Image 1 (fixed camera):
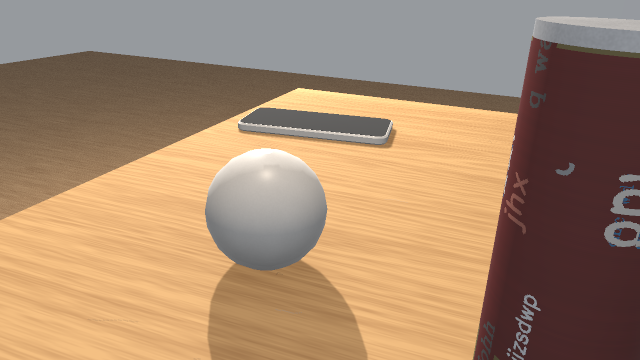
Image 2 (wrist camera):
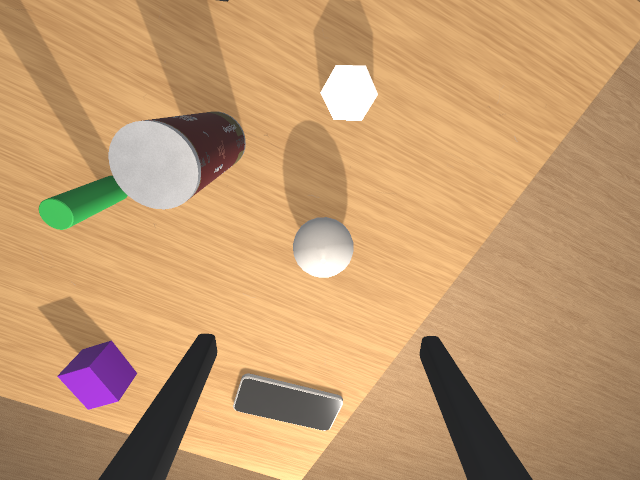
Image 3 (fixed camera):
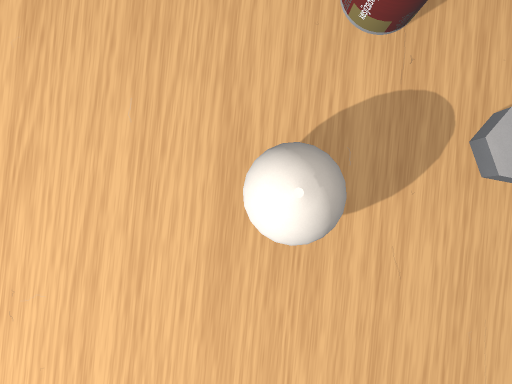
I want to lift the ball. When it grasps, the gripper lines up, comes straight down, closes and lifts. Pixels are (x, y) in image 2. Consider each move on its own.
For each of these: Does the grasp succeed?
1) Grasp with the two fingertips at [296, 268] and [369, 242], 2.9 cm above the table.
Yes.
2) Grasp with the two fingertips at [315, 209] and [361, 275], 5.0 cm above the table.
No.
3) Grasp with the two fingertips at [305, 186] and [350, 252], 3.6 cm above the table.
No.
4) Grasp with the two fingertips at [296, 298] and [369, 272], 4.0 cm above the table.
No.
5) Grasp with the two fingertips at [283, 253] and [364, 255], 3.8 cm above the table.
Yes.
